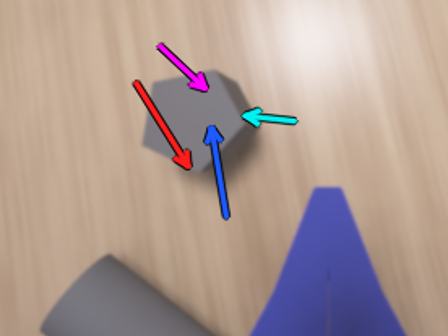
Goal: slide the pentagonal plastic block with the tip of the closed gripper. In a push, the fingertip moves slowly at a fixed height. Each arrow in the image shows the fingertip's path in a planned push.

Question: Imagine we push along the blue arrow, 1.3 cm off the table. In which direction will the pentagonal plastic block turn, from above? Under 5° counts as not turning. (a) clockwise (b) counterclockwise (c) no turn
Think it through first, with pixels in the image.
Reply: The push goes from (226, 216) to (211, 128).
In the image, it goes mostly up.
The center of mass is at (206, 120). Projected to the push's height, it's at (211, 120).
The push's line passes through the center of mass.
Pushing up, through the center of mass, slides it with almost no turn.
Answer: c
